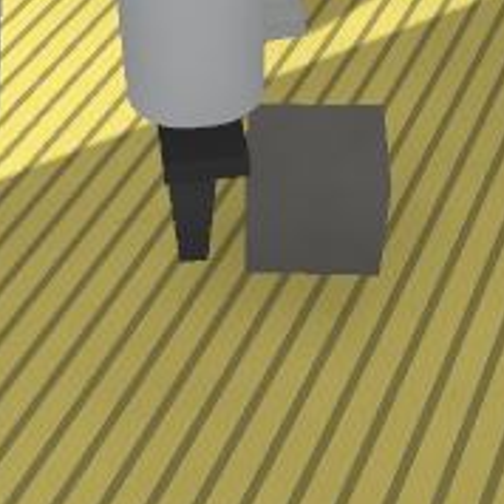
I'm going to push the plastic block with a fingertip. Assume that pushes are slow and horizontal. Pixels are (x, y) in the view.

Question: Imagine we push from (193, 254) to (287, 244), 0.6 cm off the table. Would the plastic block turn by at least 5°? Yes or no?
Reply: Yes
